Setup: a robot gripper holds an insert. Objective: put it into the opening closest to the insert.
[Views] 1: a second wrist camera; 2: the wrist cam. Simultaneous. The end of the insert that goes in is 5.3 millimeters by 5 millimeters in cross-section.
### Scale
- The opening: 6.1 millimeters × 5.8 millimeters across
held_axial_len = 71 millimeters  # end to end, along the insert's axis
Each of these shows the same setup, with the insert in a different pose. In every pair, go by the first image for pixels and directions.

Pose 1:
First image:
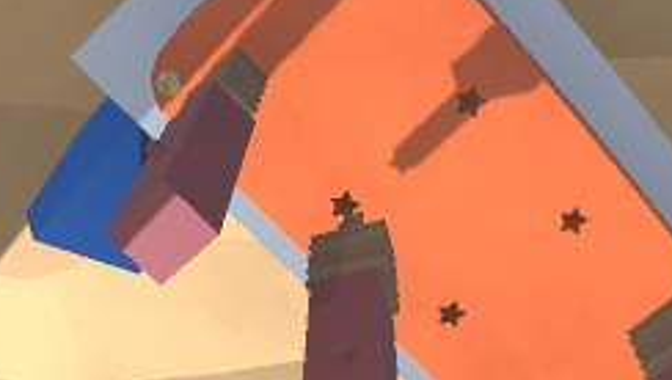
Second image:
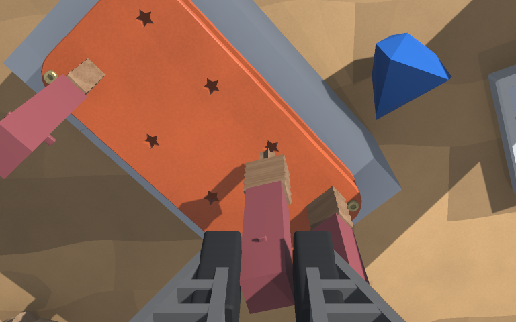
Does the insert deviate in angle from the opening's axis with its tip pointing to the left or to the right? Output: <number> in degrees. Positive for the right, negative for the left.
-0.8
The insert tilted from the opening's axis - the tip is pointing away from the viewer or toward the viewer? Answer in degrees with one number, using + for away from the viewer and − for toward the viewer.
1.1
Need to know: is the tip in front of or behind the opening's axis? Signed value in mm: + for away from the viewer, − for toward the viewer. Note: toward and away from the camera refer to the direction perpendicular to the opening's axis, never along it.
0.2
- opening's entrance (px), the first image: (344, 205)

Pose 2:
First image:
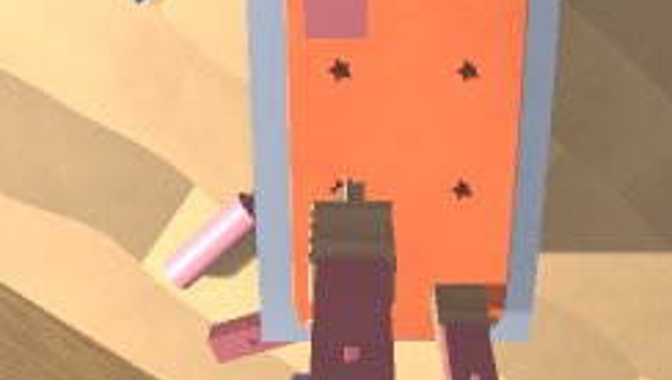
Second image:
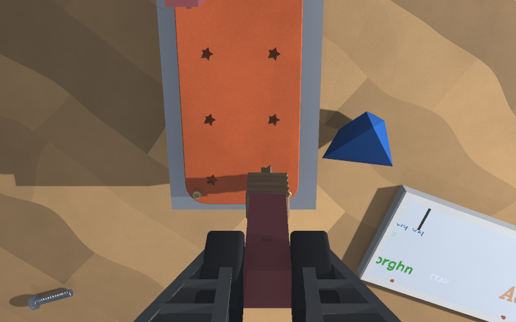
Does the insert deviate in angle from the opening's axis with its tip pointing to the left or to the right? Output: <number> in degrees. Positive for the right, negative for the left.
-0.2
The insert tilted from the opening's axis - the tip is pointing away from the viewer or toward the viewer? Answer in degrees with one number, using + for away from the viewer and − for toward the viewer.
-2.1
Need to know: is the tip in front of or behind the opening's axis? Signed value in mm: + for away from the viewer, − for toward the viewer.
0.8
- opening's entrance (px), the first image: (340, 70)

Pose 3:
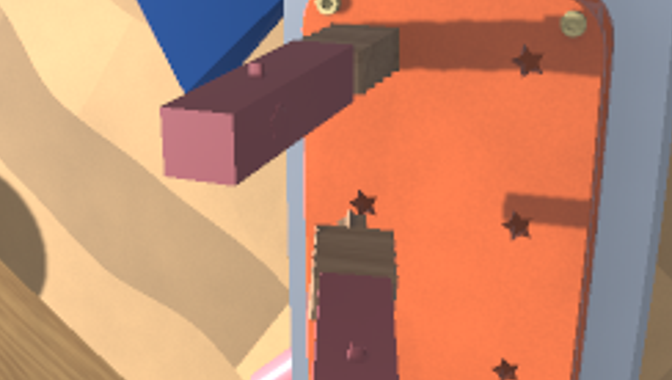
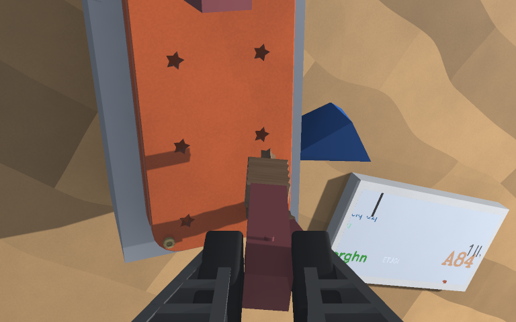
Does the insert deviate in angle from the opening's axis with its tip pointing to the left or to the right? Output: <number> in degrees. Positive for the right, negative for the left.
-20.9
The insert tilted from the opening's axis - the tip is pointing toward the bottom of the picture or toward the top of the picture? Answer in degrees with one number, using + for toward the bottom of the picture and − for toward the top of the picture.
-0.7
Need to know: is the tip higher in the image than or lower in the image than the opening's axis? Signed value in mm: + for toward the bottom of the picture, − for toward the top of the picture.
-1.8
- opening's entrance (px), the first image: (364, 204)

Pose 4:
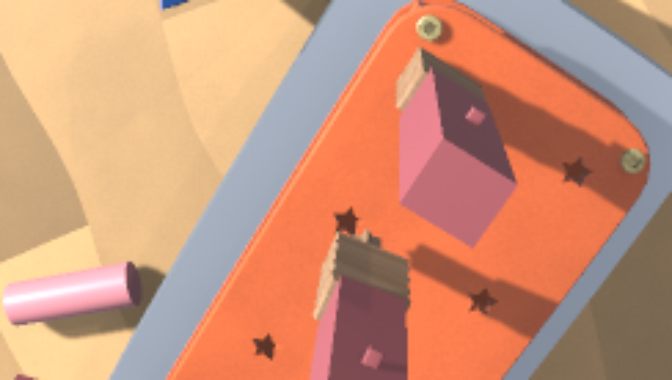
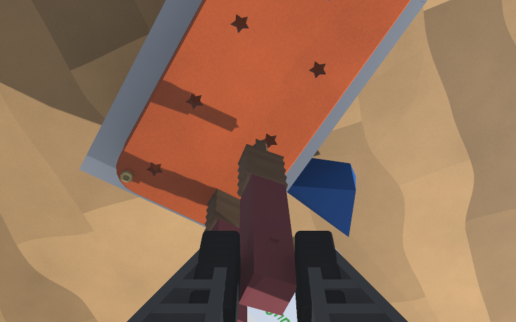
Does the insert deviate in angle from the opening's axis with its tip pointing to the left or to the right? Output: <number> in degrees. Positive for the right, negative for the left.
-0.4
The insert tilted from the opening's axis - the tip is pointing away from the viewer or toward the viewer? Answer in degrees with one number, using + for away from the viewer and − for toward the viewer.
0.3
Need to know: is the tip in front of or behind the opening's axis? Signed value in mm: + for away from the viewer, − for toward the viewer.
1.1
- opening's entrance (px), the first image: (347, 222)

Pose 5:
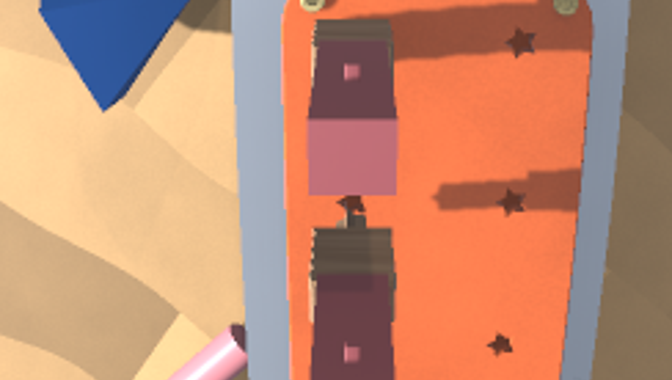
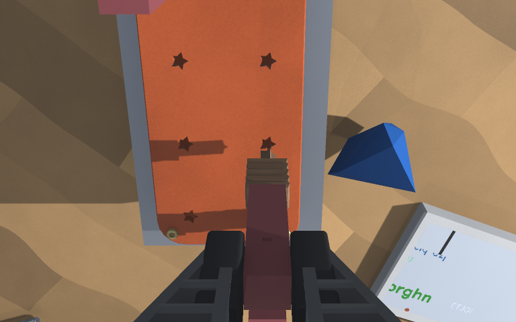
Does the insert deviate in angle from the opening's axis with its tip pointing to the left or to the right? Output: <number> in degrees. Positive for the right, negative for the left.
0.0
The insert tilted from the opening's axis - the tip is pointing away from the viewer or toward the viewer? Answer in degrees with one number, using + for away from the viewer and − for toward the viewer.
0.0
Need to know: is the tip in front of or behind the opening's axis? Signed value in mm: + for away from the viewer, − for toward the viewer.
0.0
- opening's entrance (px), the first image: (352, 202)
